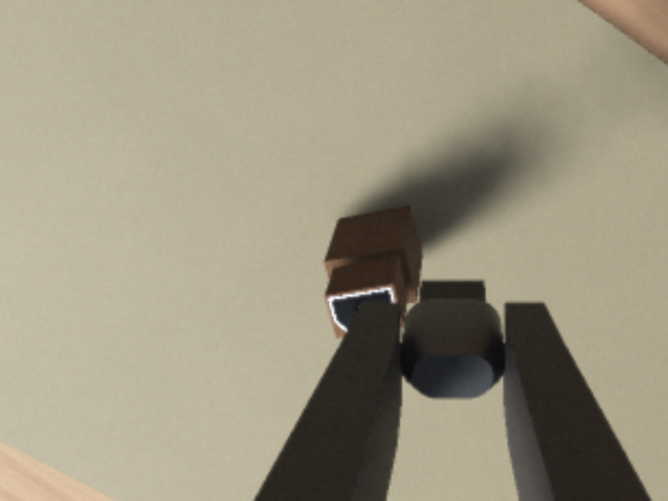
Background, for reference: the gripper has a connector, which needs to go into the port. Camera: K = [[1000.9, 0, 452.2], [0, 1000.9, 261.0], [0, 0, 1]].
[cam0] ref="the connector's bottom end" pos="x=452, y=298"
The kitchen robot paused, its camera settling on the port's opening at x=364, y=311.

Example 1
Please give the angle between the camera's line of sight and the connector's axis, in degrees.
21°
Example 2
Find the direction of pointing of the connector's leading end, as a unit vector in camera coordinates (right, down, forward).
[0.00, -0.33, 0.94]
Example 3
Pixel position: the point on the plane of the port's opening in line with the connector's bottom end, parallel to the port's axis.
x=454, y=270
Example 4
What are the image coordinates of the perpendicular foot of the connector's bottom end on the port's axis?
x=357, y=341
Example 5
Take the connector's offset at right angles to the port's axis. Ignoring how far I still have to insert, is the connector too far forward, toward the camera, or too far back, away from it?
It's too far forward.
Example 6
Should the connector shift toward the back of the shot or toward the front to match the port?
Toward the back
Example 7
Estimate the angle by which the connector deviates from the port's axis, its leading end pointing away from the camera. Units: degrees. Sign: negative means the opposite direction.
+5
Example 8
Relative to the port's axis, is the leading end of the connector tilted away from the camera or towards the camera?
Away
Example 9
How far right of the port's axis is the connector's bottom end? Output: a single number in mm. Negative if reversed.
+19.9
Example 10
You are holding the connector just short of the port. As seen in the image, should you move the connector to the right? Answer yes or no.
No
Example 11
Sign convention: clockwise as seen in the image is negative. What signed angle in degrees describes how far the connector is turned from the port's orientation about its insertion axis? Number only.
-11
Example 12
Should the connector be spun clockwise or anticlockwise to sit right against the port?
anticlockwise
